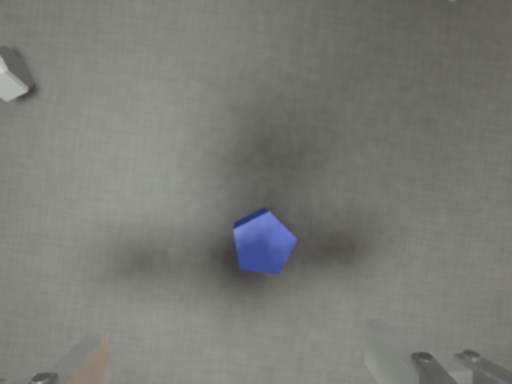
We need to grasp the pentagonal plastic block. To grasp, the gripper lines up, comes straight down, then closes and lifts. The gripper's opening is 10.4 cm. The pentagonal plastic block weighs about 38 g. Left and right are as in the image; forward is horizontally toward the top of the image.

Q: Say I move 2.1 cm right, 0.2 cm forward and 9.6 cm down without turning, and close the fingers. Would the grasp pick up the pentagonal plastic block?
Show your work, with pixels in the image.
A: Open fingertips: [194, 275] and [339, 269]
Their height above the table: 2.1 cm
Way in: clear.
The fingers overlap it by 1.3 cm from their tips.
Width at the pads: 2.8 cm
Once gripped, the pads press on it about 20° from head-on.
Weight: about 38 g
Center of mass: [261, 239], 1.7 cm horizontally from the middle of where it's gripped
The pads can hold that.
Answer: Yes.

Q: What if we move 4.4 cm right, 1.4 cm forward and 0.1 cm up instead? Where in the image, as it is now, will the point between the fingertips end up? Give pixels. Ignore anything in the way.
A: [346, 314]

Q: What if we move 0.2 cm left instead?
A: [235, 348]

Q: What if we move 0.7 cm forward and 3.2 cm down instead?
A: [239, 301]

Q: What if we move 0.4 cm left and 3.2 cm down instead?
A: [232, 314]

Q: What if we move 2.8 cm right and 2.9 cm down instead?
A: [294, 315]

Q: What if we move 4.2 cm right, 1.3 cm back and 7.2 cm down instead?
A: [303, 306]

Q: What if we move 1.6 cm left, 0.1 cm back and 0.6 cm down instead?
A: [203, 343]

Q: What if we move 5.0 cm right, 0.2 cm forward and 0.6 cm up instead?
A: [366, 349]
